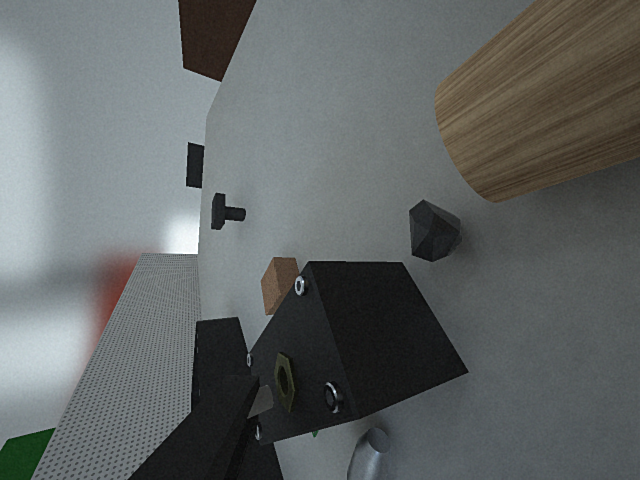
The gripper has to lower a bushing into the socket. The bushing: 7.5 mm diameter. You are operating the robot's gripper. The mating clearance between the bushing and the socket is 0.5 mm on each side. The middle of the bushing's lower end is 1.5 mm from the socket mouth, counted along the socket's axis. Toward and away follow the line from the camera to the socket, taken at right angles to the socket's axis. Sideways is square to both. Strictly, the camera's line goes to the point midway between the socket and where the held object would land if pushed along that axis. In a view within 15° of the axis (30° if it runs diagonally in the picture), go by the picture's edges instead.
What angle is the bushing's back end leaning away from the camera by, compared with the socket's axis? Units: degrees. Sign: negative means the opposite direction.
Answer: -1
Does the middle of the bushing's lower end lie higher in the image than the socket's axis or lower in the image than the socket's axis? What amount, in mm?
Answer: 3.4 mm lower
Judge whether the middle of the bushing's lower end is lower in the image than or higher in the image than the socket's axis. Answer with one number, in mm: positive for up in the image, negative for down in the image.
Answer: -3.4
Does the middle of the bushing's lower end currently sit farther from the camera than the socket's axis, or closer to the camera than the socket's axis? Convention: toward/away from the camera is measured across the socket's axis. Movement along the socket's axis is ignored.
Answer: Farther
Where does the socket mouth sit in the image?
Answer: (282, 381)
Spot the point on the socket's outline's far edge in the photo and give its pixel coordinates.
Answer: (278, 382)
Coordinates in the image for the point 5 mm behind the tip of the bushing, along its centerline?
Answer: (255, 401)
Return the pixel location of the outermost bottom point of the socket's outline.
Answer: (284, 395)
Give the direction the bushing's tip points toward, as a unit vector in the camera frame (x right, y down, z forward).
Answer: [0.83, -0.03, 0.55]
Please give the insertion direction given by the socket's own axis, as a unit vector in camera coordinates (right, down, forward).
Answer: [0.86, 0.04, 0.50]
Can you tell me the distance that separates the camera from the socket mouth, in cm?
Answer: 9.1 cm
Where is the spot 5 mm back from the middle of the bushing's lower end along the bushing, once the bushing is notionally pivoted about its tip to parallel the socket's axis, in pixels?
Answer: (255, 400)
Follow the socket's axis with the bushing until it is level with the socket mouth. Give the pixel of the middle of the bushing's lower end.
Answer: (273, 395)
